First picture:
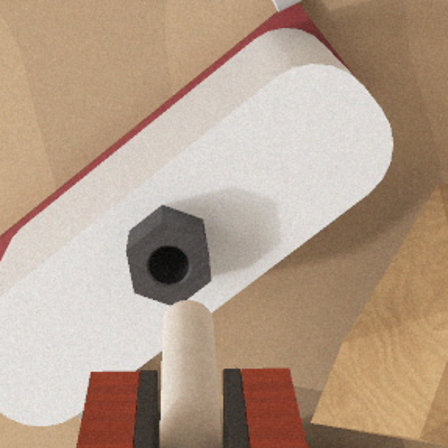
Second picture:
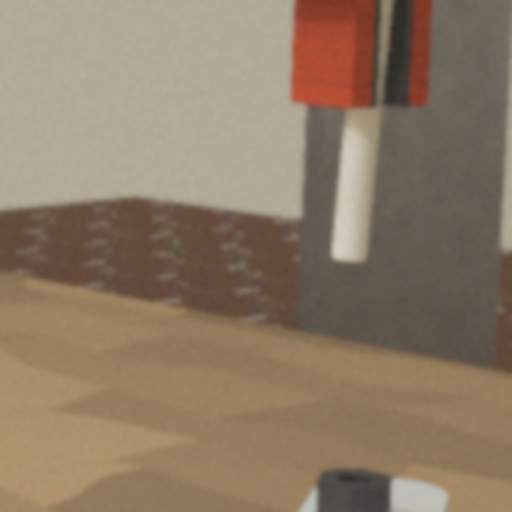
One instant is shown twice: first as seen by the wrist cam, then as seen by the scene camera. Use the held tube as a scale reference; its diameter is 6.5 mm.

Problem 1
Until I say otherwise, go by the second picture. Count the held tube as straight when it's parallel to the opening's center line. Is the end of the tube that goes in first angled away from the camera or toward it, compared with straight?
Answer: away
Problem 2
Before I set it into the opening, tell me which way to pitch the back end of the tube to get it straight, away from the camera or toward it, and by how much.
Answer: Away from the camera by 3°
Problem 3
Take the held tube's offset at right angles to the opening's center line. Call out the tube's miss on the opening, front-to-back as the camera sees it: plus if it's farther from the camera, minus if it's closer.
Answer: +7.6 mm
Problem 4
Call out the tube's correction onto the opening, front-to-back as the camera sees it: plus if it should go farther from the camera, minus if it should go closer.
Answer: -7.6 mm
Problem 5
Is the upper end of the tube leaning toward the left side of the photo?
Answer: No
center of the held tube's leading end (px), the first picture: [188, 322]
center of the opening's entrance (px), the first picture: [168, 266]
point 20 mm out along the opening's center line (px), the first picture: [167, 310]
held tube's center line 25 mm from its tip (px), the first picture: [190, 429]
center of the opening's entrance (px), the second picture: [354, 477]
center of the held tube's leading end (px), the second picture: [349, 257]
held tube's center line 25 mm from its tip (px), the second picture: [361, 131]
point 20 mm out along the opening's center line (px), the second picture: [359, 377]
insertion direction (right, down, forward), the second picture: [-0.01, 0.99, 0.15]
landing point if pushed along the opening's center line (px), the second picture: [339, 466]
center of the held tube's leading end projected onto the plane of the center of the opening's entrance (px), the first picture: [186, 224]
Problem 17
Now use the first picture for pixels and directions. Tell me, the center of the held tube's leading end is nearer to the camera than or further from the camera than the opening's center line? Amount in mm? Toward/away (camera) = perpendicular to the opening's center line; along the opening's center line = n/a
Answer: nearer, 7.6 mm
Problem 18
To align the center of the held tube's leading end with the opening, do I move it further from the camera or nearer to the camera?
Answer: further
